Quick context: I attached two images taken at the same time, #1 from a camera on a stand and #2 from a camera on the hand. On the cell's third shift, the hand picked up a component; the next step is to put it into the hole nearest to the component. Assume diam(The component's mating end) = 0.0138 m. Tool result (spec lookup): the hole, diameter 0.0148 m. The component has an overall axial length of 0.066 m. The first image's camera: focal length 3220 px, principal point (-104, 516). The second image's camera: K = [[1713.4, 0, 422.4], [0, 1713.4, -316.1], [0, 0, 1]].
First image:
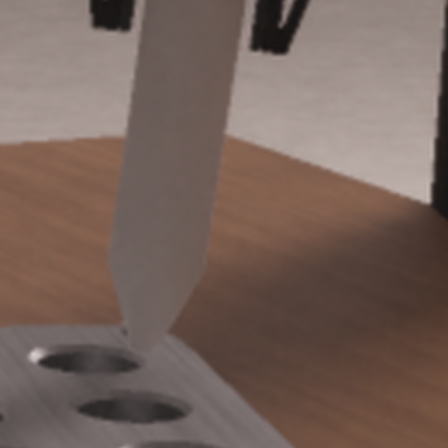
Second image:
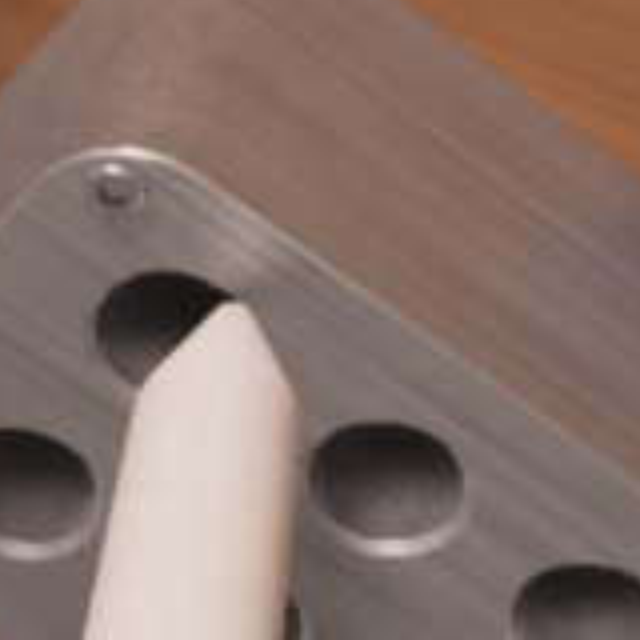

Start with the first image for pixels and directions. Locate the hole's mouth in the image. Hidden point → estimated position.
(87, 358)
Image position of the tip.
(143, 349)
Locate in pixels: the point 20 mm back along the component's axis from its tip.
(163, 213)
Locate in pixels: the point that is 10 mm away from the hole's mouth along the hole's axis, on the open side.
(91, 290)
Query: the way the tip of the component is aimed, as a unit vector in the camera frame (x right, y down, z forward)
[-0.12, 0.94, 0.31]
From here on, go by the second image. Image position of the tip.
(233, 319)
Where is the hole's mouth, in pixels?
(171, 344)
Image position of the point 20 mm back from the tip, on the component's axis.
(206, 491)
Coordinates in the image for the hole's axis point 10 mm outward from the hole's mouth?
(146, 428)
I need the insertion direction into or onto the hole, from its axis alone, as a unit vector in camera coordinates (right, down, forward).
[0.08, -0.37, 0.93]
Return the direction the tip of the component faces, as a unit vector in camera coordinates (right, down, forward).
[0.00, -0.32, 0.95]
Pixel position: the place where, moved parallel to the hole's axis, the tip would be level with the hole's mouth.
(236, 306)
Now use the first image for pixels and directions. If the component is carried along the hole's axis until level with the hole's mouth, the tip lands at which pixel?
(142, 361)
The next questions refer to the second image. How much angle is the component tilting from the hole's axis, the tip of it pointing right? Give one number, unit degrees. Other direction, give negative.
-4
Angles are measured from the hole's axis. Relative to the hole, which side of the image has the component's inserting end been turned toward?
Left
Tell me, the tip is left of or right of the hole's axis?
right
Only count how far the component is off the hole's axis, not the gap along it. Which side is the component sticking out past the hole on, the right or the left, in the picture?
right
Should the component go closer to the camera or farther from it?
Farther
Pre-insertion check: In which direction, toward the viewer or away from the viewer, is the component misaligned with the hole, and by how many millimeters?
Toward the viewer, 6.2 mm
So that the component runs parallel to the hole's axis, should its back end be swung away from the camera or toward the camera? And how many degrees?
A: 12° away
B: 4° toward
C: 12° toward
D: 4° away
D
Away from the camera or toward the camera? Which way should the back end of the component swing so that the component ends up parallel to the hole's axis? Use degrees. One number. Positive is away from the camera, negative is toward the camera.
4
